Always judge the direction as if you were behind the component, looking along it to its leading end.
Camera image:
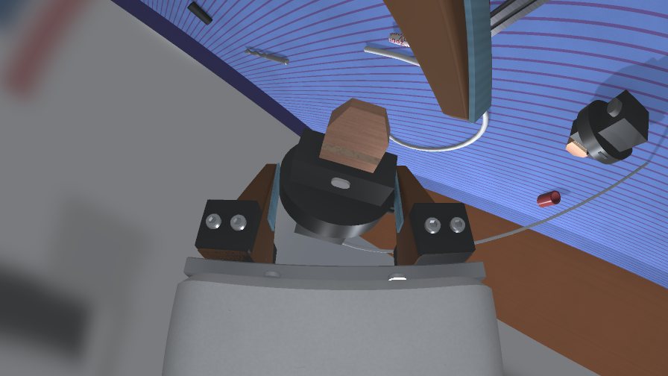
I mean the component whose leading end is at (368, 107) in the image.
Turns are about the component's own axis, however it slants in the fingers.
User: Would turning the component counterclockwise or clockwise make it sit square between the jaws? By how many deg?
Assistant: 11° clockwise
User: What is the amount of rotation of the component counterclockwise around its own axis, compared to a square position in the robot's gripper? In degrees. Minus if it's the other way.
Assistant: 11
